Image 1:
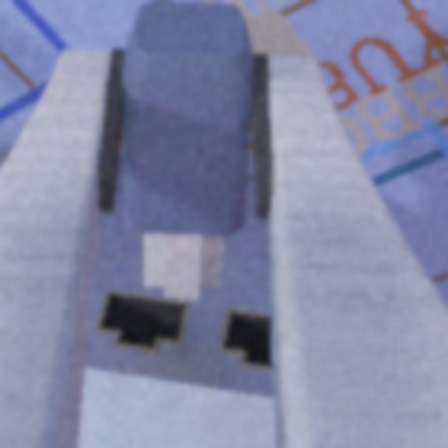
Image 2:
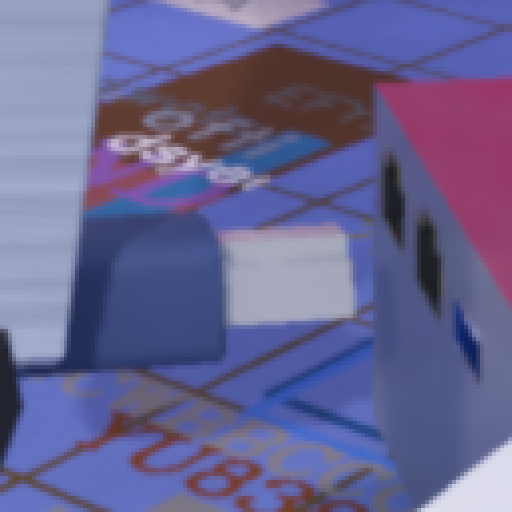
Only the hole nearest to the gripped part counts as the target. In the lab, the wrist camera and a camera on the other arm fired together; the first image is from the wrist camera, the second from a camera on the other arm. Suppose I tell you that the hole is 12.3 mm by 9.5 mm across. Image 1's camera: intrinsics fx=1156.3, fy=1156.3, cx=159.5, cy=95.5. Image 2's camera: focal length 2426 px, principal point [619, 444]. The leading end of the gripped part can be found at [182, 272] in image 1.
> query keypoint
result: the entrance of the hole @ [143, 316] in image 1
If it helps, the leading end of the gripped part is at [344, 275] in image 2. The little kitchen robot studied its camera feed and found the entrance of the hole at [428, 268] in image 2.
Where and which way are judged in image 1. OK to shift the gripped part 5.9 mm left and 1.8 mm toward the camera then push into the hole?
Not yet. Turn the gripped part 8° clockwise, as seen from its tail end. Then make that move, and guide it straight in.
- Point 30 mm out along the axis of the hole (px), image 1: [144, 175]
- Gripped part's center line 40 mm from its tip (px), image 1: [189, 62]
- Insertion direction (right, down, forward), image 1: [-0.01, 0.78, 0.63]
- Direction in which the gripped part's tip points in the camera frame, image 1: [-0.01, 0.78, 0.63]
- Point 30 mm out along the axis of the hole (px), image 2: [161, 285]
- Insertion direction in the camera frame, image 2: [0.96, -0.08, 0.27]
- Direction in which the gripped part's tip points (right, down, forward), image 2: [0.96, -0.09, 0.28]
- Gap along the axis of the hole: 8.5 mm
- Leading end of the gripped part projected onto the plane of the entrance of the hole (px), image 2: [417, 271]
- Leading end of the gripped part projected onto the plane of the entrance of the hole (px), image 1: [180, 308]
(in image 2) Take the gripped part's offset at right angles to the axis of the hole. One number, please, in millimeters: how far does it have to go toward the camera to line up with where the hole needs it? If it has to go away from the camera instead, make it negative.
+6.1 mm
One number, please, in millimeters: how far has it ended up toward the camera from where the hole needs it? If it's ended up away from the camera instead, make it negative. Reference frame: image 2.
-6.1 mm
